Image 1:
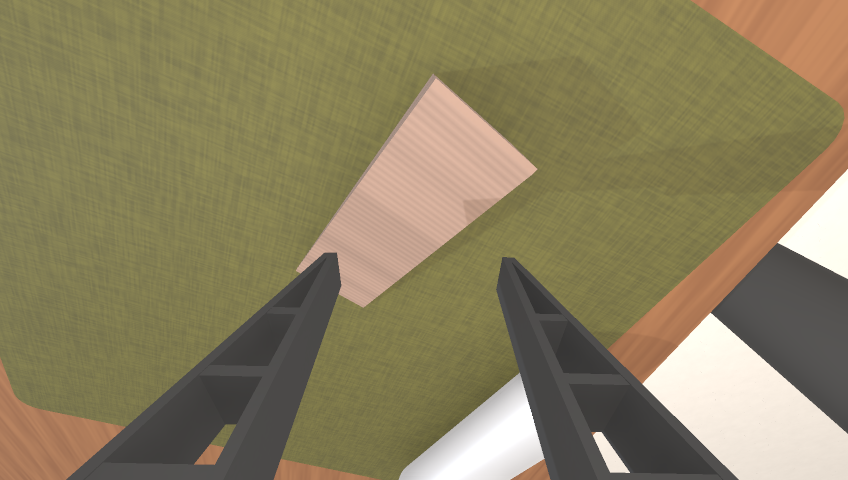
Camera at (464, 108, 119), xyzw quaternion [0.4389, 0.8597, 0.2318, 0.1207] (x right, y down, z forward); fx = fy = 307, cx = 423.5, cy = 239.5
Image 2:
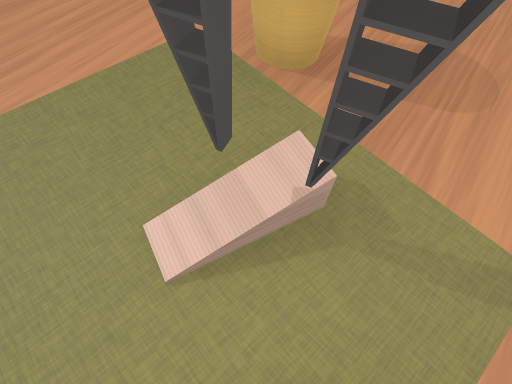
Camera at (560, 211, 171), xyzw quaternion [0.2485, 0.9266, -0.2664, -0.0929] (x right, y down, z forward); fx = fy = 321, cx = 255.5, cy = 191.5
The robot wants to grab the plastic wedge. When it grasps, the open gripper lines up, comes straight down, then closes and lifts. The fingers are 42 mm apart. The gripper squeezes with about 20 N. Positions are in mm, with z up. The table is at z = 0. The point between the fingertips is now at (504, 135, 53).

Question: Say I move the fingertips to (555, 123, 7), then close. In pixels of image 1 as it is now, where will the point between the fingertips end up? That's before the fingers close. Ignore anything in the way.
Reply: (331, 273)

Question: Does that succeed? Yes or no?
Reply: No
